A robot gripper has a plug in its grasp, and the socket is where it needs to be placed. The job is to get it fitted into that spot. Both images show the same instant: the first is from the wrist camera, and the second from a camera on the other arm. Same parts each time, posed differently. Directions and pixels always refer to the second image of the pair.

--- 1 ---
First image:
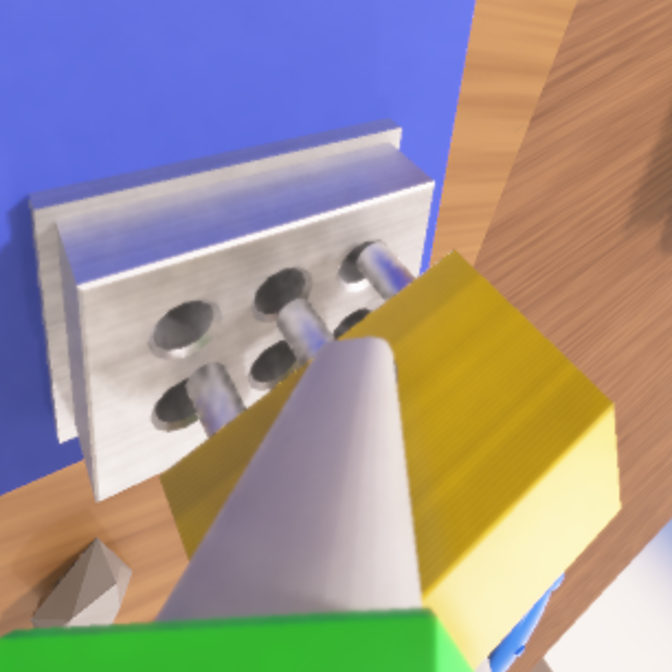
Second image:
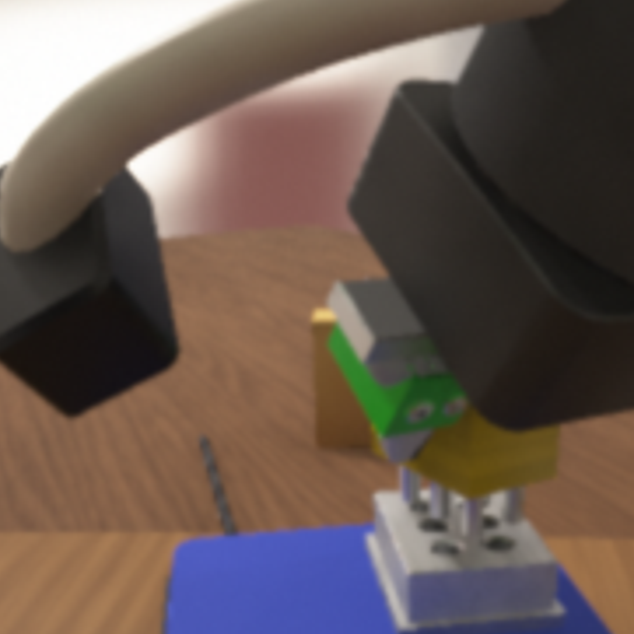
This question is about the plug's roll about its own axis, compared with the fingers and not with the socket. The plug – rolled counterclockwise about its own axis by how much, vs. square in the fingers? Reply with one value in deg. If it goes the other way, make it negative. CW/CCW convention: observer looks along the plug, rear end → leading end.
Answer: 0

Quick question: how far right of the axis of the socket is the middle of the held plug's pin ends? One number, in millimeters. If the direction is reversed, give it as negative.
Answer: 0.1

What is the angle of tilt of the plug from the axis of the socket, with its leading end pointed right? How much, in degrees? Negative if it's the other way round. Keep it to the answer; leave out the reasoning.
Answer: 0

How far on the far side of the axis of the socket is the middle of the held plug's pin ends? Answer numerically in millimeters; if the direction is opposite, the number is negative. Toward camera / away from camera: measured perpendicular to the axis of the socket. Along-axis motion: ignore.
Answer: 3.1

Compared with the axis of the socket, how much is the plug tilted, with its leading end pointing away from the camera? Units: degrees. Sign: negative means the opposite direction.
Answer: 0

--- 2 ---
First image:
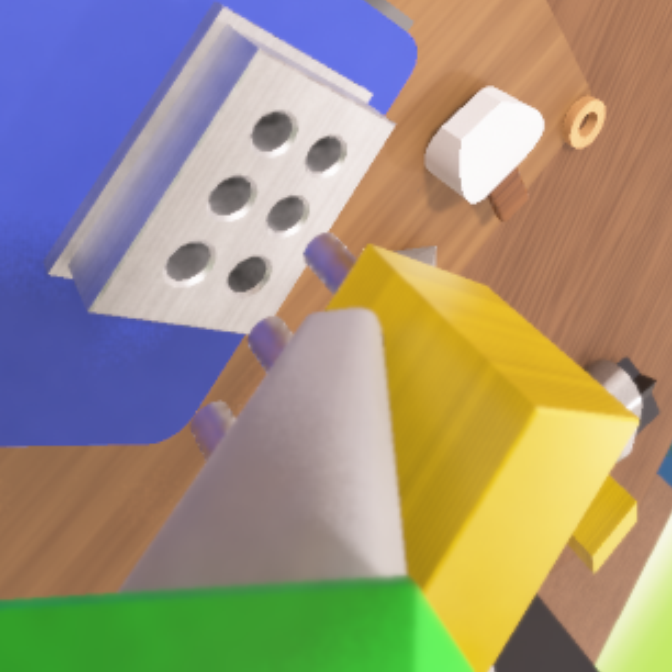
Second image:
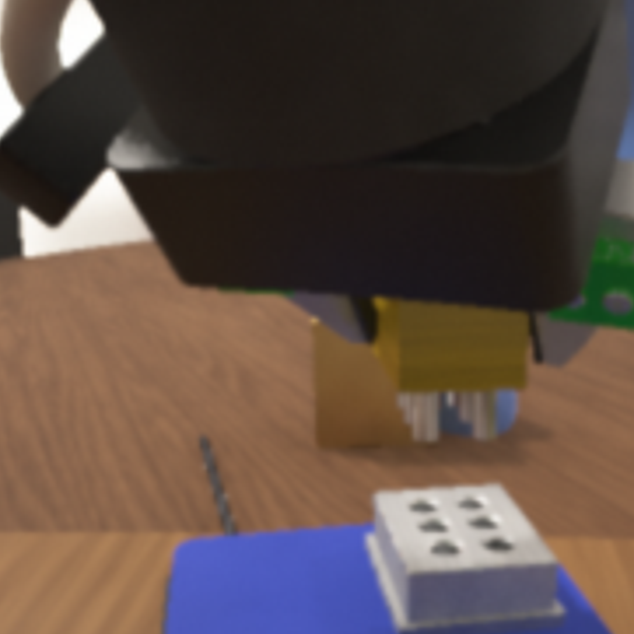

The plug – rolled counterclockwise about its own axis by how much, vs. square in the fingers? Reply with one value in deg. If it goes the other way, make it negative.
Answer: 30

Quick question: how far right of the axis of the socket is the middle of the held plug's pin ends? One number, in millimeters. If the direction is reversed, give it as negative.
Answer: -4.2

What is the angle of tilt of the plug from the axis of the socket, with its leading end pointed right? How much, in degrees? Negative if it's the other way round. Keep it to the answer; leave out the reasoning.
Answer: 0

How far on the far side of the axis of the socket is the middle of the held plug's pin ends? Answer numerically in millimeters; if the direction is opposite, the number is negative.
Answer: -6.4

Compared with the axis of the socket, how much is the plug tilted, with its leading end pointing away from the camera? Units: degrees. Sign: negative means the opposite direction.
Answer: 0
